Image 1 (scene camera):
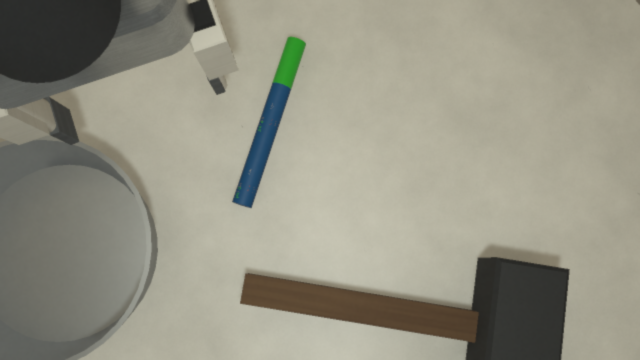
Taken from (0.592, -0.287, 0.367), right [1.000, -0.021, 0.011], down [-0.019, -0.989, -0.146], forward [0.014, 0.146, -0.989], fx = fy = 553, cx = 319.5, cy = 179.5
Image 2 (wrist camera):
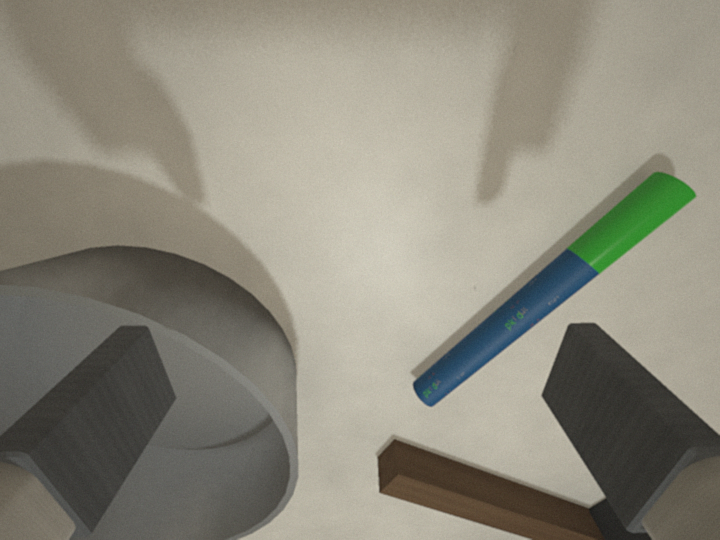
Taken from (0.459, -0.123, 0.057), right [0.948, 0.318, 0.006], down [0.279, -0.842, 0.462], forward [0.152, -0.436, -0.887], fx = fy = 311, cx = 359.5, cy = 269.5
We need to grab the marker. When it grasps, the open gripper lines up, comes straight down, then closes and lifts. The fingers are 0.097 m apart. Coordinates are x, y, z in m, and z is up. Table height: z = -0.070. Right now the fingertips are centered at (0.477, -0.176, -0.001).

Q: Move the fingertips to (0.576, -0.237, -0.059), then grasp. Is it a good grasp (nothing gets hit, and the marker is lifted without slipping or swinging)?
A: No

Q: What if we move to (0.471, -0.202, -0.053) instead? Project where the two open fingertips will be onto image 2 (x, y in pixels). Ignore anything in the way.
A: (214, 316) and (439, 315)

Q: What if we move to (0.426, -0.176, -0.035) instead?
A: (58, 249) and (360, 248)

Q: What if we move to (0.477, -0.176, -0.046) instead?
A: (229, 277) and (487, 276)

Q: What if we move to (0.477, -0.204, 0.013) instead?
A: (129, 484) and (516, 481)

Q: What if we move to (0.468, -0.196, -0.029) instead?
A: (180, 339) and (455, 338)

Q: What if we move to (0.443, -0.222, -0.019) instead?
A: (84, 397) and (364, 395)

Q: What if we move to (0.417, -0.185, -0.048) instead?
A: (64, 250) and (328, 248)
